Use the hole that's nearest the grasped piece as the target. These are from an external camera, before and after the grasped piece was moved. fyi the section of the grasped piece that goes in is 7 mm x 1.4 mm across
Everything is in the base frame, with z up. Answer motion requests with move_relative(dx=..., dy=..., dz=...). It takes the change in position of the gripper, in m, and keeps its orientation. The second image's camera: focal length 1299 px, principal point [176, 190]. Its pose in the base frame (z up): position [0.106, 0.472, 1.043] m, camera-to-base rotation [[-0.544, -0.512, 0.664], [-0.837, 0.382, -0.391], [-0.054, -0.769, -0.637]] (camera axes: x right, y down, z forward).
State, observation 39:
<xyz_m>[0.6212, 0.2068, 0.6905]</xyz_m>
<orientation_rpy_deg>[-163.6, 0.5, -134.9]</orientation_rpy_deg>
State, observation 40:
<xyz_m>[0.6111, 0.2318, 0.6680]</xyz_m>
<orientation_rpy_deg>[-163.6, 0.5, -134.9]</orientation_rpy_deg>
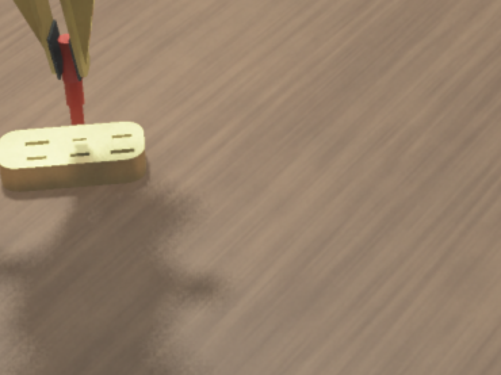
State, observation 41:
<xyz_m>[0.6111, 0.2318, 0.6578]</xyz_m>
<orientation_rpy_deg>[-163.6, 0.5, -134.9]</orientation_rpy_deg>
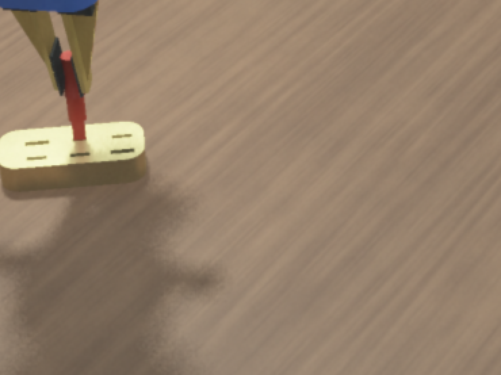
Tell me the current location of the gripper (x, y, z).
[0.6111, 0.2318, 0.6578]
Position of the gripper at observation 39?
[0.6212, 0.2068, 0.6905]
